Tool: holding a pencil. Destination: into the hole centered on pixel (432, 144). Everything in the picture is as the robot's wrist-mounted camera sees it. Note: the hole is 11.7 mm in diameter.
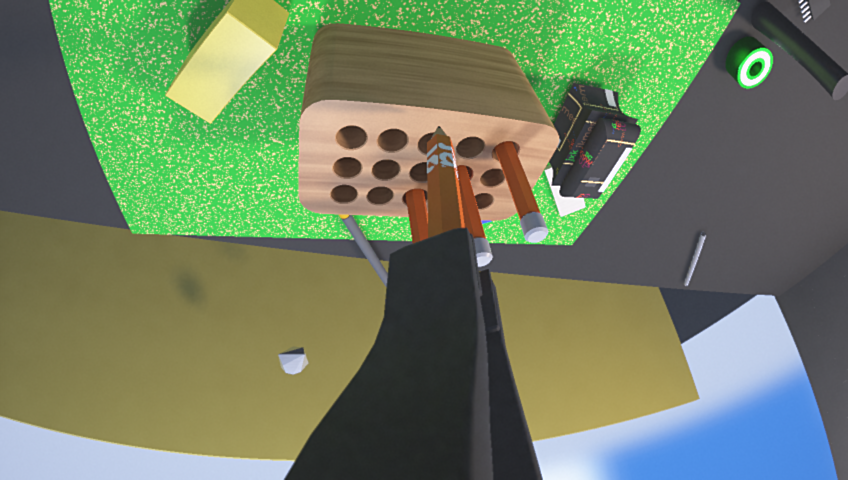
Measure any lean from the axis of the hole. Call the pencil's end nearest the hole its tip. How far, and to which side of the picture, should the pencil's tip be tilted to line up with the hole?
4° to the left
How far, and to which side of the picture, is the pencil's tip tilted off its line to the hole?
4° to the right
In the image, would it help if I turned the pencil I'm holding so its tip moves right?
No
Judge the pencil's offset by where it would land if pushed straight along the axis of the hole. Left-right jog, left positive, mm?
3.7 mm
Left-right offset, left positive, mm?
-3.7 mm
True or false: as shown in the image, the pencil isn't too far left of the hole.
True
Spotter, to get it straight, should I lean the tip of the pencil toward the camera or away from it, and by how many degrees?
Toward the camera, 17°
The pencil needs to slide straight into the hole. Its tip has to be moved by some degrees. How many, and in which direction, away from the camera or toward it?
17 degrees, toward the camera.
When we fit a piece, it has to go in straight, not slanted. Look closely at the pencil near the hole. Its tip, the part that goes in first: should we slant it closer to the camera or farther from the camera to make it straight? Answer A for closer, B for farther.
A
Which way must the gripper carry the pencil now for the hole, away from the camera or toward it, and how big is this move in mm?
Away from the camera, 15.6 mm.
